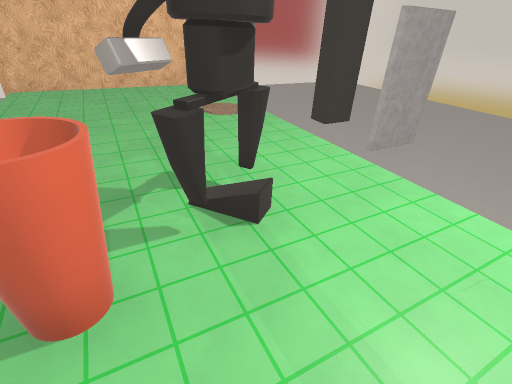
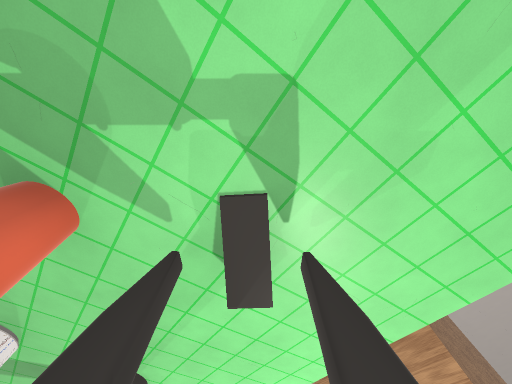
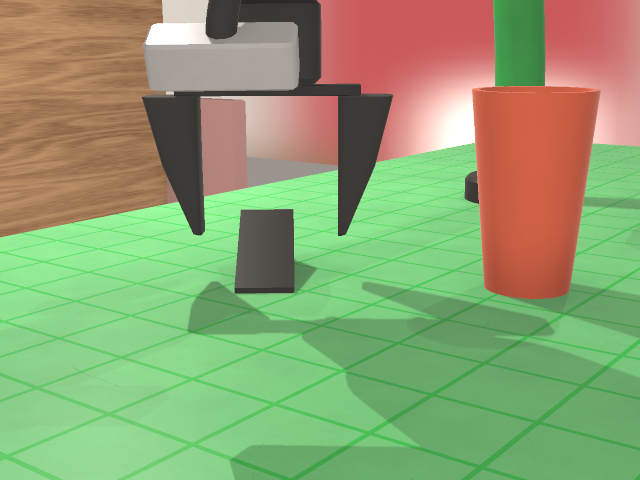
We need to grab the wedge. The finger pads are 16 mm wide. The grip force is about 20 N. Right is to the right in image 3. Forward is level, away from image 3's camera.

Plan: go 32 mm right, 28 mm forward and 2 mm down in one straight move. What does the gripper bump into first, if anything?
The wedge
